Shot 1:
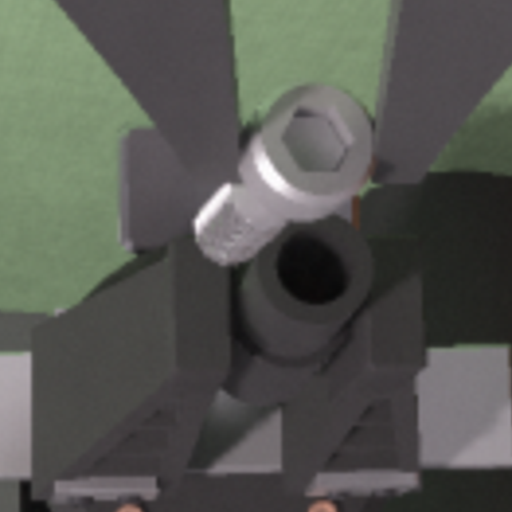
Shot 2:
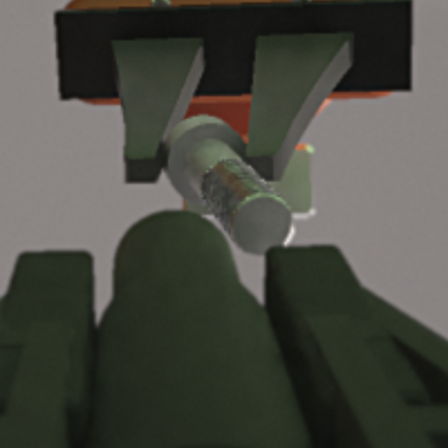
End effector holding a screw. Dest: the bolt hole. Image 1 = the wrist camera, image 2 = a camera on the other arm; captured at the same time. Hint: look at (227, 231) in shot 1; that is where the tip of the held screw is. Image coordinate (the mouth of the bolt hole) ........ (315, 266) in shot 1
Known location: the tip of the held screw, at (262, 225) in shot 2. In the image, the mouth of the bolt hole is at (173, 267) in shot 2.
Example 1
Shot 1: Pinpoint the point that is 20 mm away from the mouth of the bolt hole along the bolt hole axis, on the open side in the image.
(341, 226)
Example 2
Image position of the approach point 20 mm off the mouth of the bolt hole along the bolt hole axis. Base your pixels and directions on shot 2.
(167, 217)
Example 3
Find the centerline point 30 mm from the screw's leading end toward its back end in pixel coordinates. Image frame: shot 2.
(211, 167)
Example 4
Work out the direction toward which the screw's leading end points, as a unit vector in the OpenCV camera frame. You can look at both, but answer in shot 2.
[0.13, 0.24, -0.96]
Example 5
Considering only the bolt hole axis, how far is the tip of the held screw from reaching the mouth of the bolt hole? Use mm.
7 mm
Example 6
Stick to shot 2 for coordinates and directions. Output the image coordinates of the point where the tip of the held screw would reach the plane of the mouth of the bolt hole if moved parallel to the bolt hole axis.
(270, 243)
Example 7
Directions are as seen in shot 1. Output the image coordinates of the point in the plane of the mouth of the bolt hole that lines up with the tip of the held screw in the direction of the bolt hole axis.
(222, 245)
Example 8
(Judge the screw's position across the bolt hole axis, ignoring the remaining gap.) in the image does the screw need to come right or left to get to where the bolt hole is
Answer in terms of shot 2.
left
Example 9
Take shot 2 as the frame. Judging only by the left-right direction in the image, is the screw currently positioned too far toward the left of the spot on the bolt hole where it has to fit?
No
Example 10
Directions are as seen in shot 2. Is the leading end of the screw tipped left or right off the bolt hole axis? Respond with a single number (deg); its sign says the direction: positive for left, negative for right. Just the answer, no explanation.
-7
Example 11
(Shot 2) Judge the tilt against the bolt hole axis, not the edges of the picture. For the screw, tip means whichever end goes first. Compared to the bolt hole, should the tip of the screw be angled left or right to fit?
Left.
